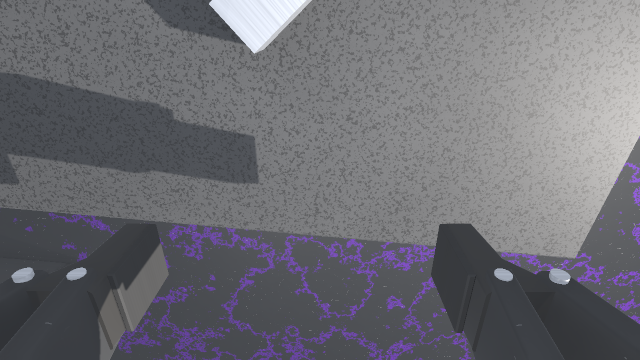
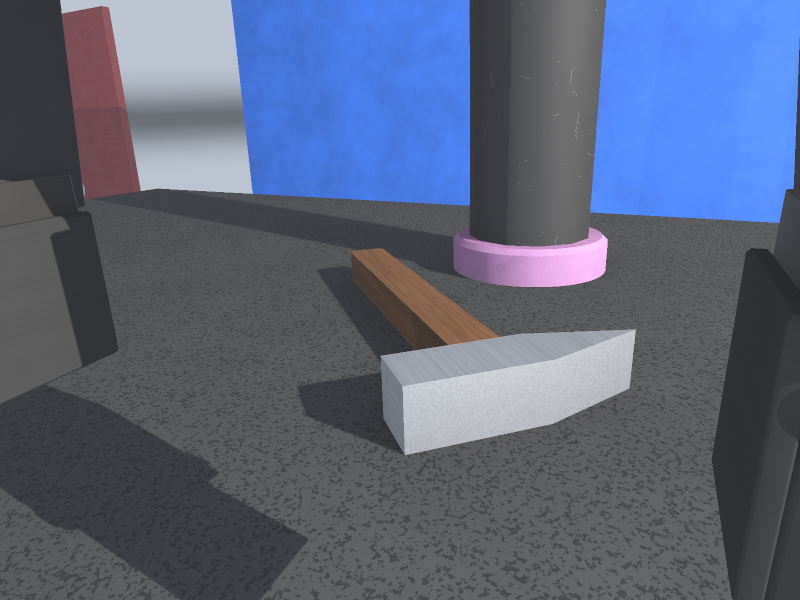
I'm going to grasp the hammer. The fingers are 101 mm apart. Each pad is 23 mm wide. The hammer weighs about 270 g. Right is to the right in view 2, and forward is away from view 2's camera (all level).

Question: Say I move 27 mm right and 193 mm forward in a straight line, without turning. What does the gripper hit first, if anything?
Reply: Nothing
